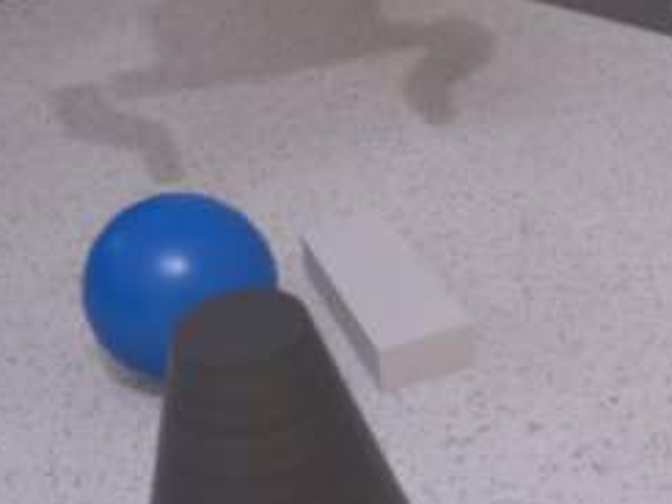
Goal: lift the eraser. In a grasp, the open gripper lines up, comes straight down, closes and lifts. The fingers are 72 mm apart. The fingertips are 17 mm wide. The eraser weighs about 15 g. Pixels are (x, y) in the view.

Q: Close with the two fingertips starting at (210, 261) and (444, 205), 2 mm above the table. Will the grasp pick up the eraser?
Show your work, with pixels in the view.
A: Way in: clear.
Between the pads: nothing. They close 6 mm to the side of it.
Answer: No
